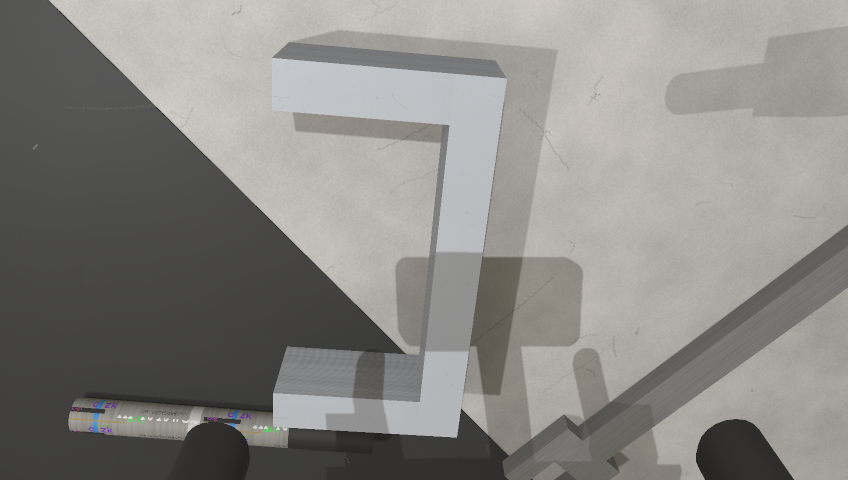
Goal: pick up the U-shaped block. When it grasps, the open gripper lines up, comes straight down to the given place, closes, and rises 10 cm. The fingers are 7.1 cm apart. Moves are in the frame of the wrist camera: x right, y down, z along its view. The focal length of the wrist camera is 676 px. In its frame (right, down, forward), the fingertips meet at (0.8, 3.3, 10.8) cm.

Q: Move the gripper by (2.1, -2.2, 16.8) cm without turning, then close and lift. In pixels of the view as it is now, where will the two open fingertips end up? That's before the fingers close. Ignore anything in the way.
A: (406, 266) and (580, 266)

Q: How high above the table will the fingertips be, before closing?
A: 2.0 cm

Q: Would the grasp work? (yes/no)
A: yes

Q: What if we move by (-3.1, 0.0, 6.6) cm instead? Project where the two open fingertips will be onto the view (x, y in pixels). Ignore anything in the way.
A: (197, 367) and (473, 366)

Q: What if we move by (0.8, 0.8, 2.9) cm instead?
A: (328, 443) and (677, 441)

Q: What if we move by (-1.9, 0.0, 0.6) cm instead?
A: (145, 434) and (566, 432)

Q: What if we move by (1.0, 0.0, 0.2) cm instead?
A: (315, 441) and (748, 438)
